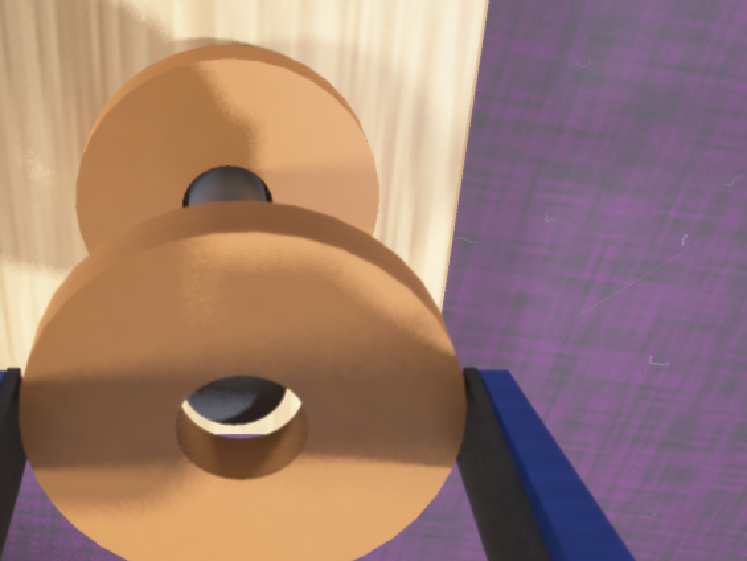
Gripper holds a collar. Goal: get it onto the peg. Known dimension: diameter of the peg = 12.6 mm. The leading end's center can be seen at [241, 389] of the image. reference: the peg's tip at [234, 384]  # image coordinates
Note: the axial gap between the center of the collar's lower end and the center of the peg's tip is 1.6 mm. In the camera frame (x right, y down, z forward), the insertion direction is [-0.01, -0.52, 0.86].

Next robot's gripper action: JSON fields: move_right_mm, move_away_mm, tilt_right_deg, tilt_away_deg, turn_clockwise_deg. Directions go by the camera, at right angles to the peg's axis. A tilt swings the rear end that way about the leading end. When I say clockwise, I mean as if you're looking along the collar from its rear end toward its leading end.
{"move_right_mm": -0.7, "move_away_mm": 0.4, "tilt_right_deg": 1, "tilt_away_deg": 0, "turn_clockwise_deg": 0}
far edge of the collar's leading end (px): [247, 539]
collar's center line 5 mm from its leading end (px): [241, 416]
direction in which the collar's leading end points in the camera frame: [0.00, -0.52, 0.86]
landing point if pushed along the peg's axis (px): [240, 381]
